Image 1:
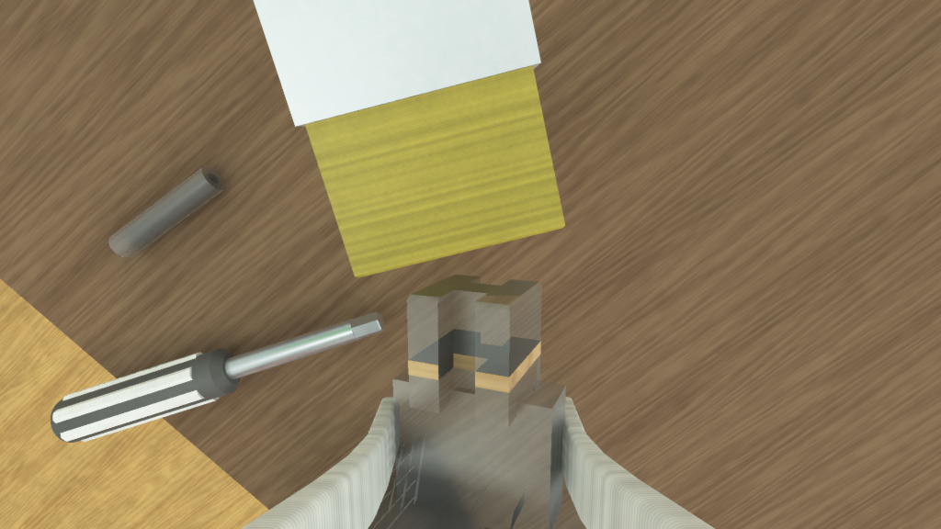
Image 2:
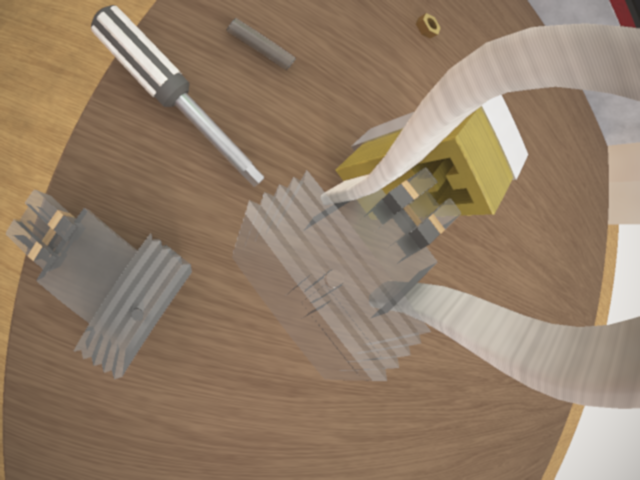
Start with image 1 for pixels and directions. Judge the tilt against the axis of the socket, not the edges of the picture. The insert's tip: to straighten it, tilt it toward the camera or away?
Toward, by 4°.

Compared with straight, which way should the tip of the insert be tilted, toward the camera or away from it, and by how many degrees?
Toward the camera, 4°

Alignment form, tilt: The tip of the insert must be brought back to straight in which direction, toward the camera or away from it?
The tip must be brought back 4° toward the camera.

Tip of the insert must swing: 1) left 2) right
1

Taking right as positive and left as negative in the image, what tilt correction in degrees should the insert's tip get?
-14°

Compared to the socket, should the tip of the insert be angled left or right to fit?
Left.
